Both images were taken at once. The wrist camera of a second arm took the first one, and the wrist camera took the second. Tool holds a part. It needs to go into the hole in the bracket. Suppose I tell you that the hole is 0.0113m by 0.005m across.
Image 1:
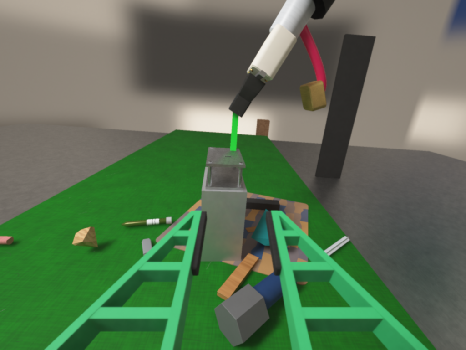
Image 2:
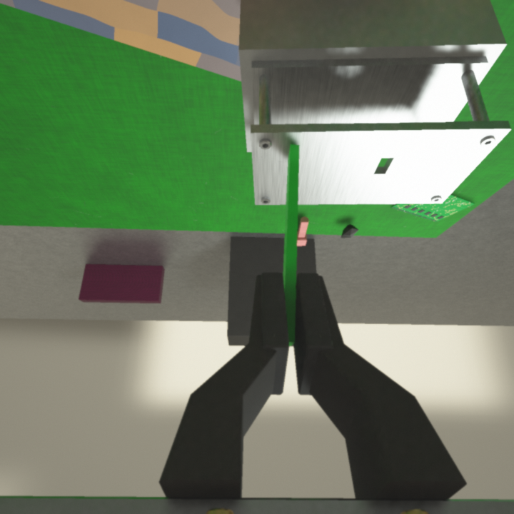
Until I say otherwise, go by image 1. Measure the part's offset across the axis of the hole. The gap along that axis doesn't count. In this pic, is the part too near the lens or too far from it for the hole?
Too far
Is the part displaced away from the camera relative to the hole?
Yes
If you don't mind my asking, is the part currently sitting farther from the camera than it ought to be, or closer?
farther
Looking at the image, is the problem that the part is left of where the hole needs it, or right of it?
It's right of it.
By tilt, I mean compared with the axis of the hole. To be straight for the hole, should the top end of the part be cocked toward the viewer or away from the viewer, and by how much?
Toward the viewer, 3.6°
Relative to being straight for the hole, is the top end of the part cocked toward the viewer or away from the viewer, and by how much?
Away from the viewer, 3.6°
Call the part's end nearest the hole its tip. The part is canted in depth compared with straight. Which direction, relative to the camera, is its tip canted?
Toward the camera
